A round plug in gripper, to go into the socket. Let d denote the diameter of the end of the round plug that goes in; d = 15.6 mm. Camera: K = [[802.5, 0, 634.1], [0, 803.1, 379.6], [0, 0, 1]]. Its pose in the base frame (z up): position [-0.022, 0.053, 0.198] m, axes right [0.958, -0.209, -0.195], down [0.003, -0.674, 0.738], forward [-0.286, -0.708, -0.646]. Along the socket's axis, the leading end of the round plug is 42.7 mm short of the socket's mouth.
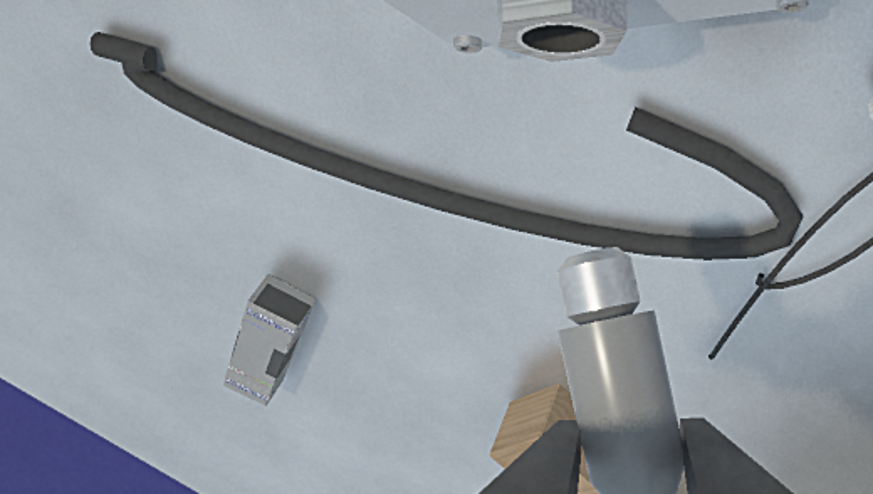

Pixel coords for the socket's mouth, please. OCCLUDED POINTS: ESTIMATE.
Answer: [561, 39]
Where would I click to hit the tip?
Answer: [591, 253]
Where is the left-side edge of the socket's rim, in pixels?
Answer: [521, 39]
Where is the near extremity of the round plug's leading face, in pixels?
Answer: [592, 250]
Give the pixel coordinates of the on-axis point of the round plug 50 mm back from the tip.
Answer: [642, 489]
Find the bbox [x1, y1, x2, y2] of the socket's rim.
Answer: [521, 24, 600, 52]
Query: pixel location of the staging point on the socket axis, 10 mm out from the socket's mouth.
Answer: [562, 90]
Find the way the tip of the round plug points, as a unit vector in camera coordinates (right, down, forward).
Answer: [-0.21, -0.98, -0.07]
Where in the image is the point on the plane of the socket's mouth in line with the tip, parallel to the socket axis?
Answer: [587, 39]
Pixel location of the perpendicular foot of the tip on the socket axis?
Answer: [565, 253]
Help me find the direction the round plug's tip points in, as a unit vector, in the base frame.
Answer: [-0.18, 0.75, -0.64]
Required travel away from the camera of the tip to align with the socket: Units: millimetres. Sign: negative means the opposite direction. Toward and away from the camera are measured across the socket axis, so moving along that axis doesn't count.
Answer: -0.2
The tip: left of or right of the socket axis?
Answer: right
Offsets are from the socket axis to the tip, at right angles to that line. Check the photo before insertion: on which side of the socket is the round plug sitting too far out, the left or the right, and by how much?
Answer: The right, 5.3 mm
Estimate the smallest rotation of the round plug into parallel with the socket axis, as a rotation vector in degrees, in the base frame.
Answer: [-3, -7, -8]
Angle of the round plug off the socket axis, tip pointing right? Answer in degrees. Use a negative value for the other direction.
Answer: -11
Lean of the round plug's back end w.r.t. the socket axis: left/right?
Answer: right
